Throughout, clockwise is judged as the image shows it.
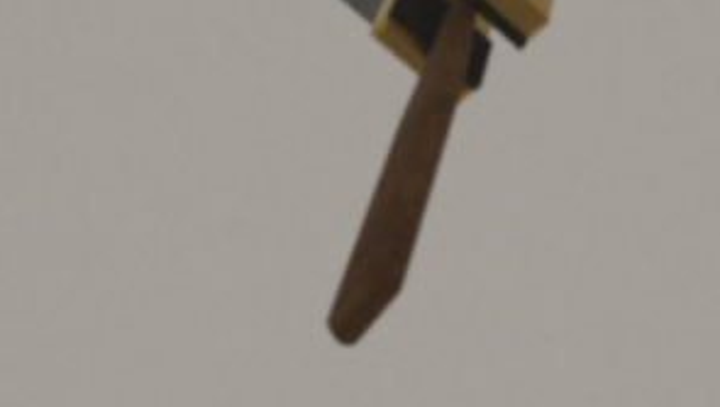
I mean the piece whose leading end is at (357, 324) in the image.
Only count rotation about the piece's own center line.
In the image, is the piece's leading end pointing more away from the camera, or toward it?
toward
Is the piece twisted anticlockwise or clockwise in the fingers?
anticlockwise
